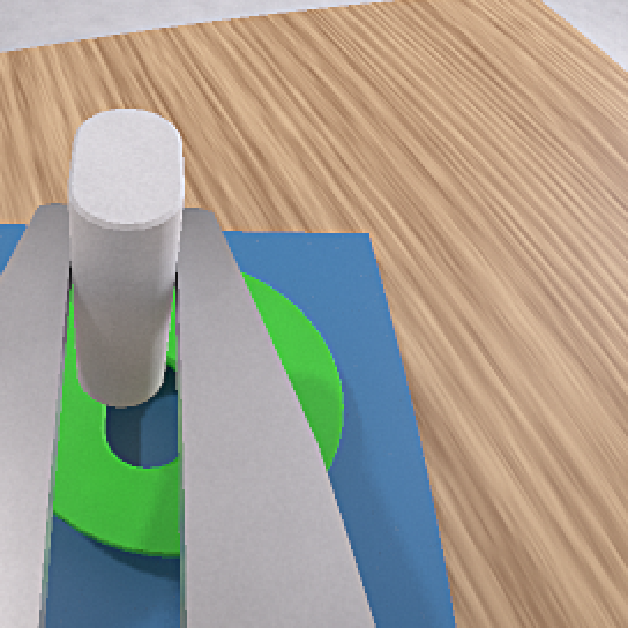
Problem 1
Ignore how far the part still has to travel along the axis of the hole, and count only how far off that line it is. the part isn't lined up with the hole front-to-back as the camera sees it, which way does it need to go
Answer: back, away from the camera

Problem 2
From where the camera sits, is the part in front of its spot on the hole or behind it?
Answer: in front

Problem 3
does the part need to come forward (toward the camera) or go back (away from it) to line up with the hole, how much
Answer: back, 1.1 mm

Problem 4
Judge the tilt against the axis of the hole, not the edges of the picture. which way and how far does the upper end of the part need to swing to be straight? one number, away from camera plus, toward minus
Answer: -2°

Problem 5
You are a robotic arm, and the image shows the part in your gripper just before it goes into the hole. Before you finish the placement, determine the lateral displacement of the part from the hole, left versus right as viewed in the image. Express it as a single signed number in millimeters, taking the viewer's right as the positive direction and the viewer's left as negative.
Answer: -6.8 mm
